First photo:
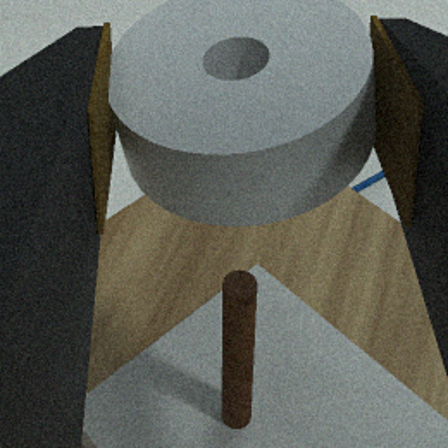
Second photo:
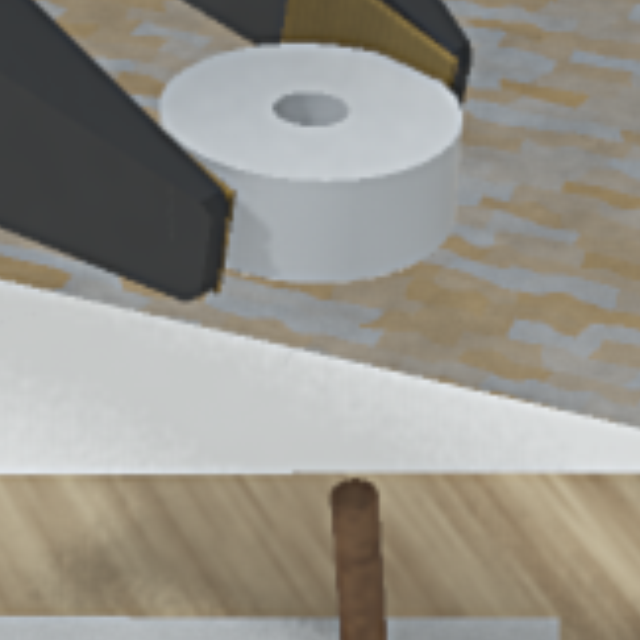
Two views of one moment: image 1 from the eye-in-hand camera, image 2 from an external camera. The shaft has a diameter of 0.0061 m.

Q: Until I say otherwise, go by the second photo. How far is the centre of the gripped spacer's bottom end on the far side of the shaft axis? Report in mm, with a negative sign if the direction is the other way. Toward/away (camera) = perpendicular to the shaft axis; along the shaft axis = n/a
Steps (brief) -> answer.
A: The second photo: lower end at (306, 209), shaft at (354, 494)
The first photo: lower end at (248, 130), shaft at (239, 284)
Let g be the gap along the axis, d the offset away from the second photo's camera, and s the offset to the right in the second photo
s ≈ -3.4 mm
In the second photo it looks 33.9 mm out along the axis: 0.77 g + 0.64 d = 33.9
In the first photo it looks 21.2 mm out along the axis: 0.6 g - 0.63 d + 0.49 s = 21.2
Solving: g = 41.4 mm, d = 3.1 mm
Answer: 3.1
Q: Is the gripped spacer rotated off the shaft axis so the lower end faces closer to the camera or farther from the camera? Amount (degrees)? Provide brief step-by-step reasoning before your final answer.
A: If it were straight, the gripped spacer would be seen about 56° from end-on
It's seen about 61° from end-on
Its upper end leans 61 - 56 = 5° farther from the camera, so its lower end points closer to the camera
Answer: closer, 5°
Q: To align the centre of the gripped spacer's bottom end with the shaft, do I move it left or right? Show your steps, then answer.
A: Lower end at (306, 209), shaft at (354, 494)
Gap along the axis ≈ 41.3 mm
Pushed straight on, it lands at (325, 478)
Its miss has a component of 27.1 px left
Scale that way ≈ 7.94 px/mm
Offset = 27.1 / 7.94 = 3.4 mm
Answer: right
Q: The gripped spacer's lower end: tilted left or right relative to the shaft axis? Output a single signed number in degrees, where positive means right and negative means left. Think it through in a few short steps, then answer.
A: Lower end at (306, 209)
10 mm back along its center line: (310, 134)
If it were straight, that would be at (301, 139)
The difference has a component of 9.1 px right
At about 8.54 px/mm, that's 9.1 / 8.54 = 1.1 mm
Its upper end leans asin(1.1 / 10) = 6° that way, so its lower end points left
Answer: -6
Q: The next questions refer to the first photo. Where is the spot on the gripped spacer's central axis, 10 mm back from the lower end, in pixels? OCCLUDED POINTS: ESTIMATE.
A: (239, 77)
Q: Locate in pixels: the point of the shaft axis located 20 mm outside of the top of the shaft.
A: (242, 206)
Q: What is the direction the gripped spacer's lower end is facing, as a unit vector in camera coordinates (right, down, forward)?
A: [0.18, 0.75, 0.64]
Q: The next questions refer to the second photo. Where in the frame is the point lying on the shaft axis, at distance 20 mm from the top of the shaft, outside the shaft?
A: (345, 367)
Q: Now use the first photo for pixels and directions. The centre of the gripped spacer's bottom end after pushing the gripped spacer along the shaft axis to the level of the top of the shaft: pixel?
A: (242, 307)
